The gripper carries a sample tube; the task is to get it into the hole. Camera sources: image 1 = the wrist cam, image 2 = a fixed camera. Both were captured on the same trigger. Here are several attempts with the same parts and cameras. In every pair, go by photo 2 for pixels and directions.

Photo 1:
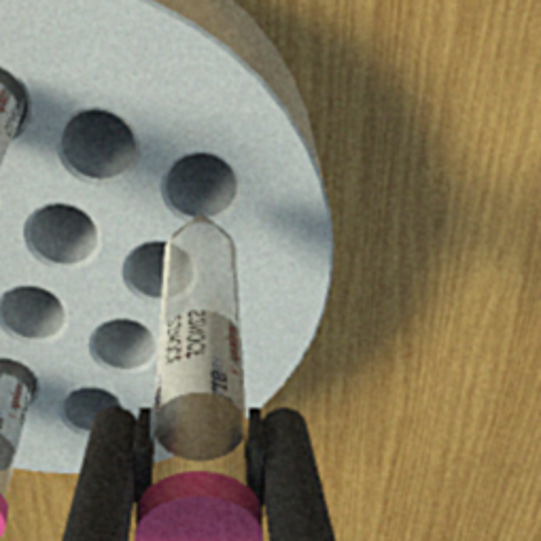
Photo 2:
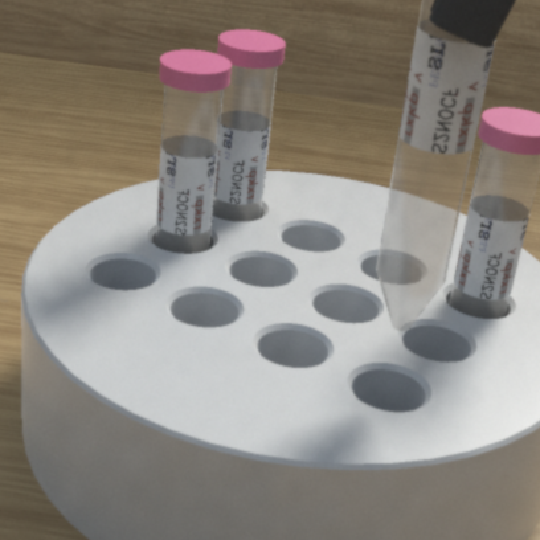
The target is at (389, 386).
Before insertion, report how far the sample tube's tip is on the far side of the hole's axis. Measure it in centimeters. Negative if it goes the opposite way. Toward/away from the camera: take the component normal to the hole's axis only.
0.00

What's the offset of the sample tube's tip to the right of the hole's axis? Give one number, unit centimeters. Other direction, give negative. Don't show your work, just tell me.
0.00

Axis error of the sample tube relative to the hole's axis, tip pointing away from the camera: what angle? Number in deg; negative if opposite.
0

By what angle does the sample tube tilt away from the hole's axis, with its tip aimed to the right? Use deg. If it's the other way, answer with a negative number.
0

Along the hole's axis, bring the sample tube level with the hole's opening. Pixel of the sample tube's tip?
(389, 386)

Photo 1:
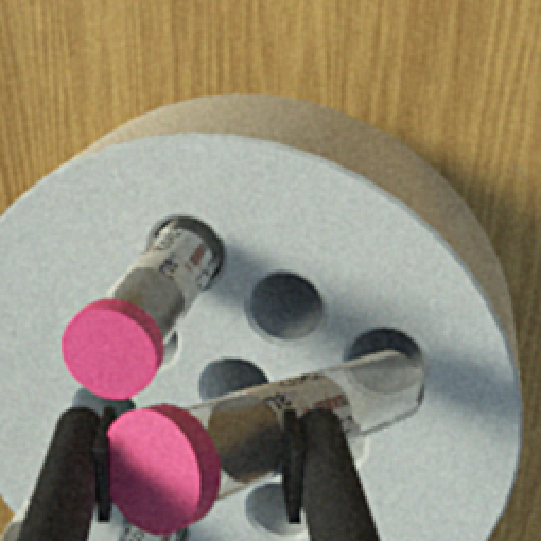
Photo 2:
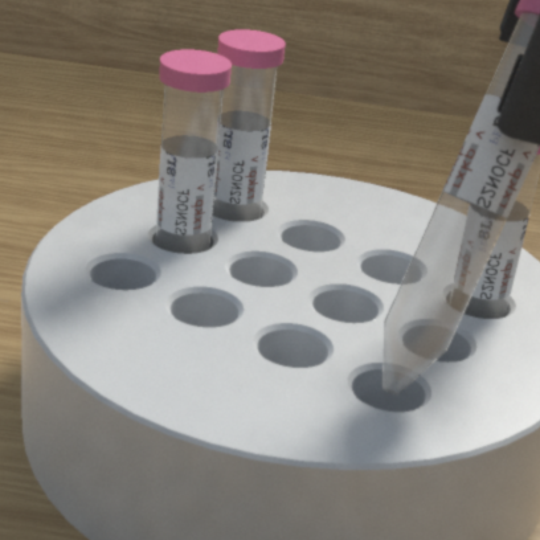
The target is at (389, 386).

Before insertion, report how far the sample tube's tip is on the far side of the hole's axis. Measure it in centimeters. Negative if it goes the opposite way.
-0.79

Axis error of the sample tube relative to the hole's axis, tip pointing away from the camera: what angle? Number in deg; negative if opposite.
-25

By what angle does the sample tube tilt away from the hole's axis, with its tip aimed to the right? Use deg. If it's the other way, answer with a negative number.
-13

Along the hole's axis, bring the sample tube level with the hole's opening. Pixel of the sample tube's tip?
(387, 405)

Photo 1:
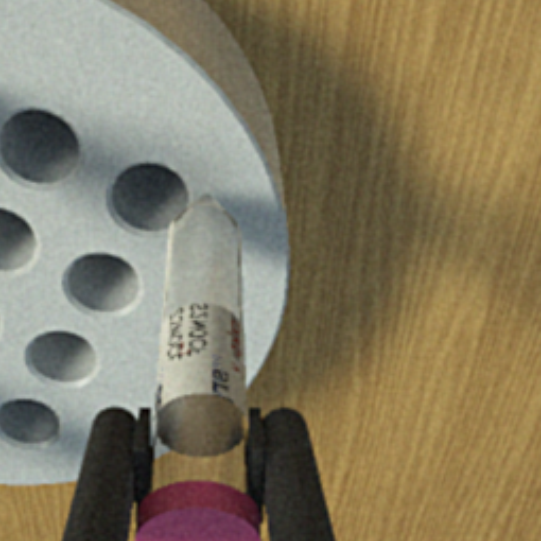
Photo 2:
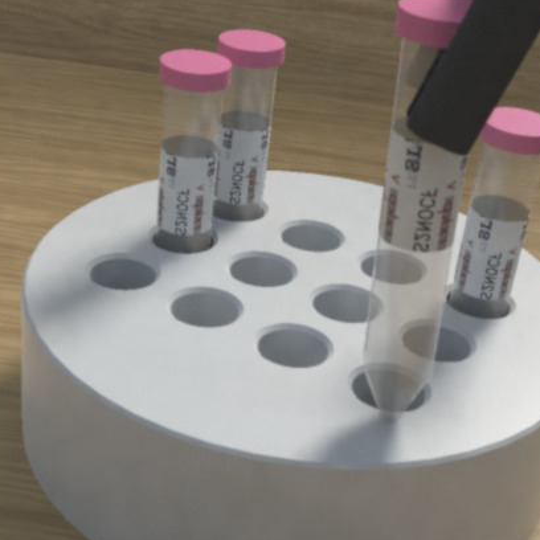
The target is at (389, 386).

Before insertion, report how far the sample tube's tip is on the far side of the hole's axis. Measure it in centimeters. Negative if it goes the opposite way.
-1.27

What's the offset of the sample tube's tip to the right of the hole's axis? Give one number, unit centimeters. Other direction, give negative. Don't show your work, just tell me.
0.14

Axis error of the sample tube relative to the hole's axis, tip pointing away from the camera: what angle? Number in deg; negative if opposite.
0

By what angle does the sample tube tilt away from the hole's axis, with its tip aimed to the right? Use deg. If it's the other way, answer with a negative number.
2

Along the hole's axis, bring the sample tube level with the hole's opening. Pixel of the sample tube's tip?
(389, 418)

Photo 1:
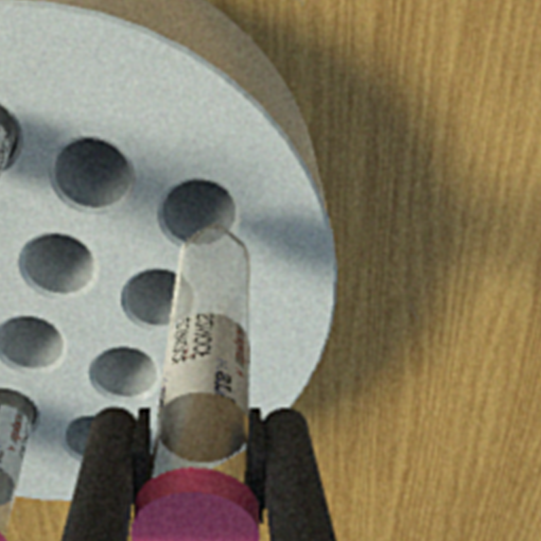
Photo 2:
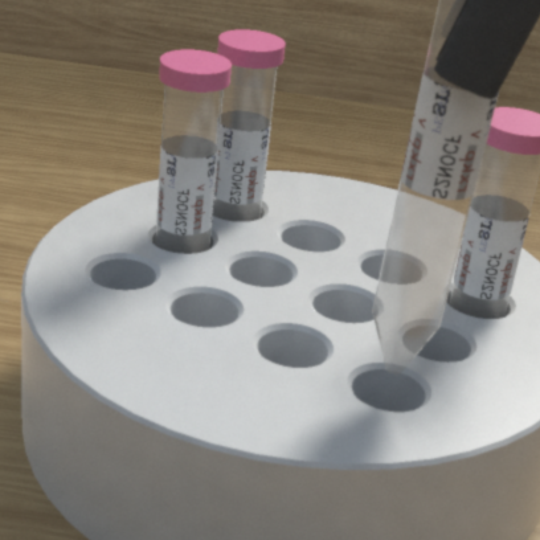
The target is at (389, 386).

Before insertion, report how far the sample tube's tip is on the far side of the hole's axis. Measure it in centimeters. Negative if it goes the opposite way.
-0.41

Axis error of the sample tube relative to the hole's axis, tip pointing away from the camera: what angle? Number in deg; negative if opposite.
-3

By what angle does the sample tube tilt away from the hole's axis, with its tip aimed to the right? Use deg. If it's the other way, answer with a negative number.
-2

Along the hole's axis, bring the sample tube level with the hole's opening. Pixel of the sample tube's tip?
(388, 396)

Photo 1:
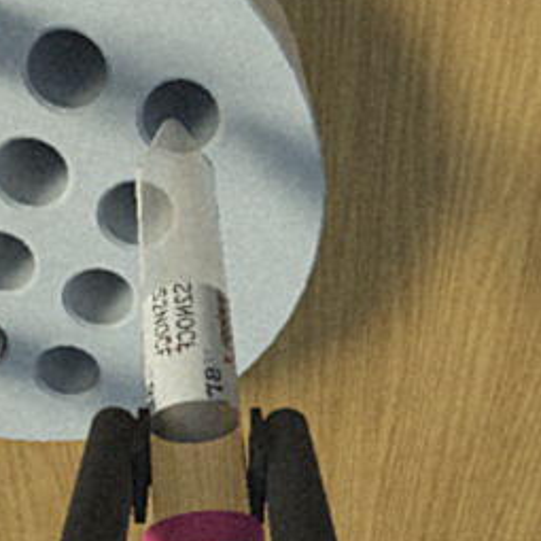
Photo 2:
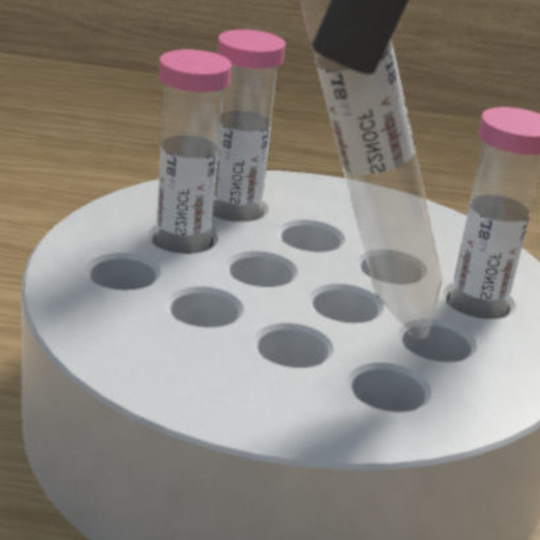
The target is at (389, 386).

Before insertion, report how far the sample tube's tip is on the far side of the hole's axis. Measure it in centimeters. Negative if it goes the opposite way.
0.18

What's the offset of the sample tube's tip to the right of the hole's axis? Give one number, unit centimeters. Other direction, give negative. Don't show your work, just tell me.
0.48

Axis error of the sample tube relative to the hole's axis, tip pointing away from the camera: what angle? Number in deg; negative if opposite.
6

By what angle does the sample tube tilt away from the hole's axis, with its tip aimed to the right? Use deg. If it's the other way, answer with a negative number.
20

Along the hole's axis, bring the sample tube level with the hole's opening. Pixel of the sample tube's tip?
(409, 386)

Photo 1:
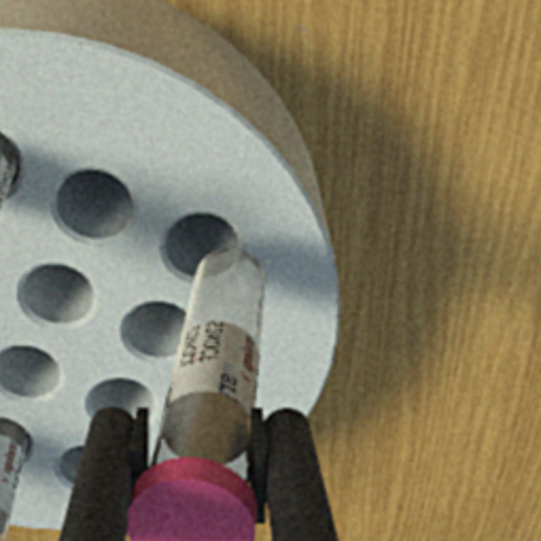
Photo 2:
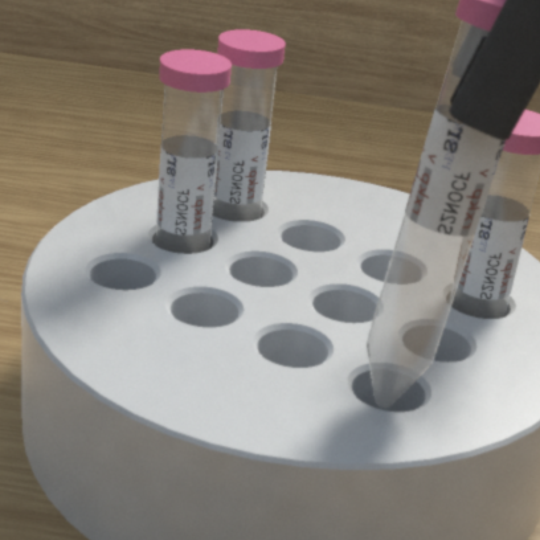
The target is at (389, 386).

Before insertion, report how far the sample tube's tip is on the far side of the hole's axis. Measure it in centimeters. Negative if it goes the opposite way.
-0.79

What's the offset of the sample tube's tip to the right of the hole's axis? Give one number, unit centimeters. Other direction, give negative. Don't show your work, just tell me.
-0.07

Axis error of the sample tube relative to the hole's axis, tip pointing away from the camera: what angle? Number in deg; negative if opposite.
-6

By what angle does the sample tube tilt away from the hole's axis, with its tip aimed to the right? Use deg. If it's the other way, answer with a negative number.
-6

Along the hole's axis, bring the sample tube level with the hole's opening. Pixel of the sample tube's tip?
(383, 404)
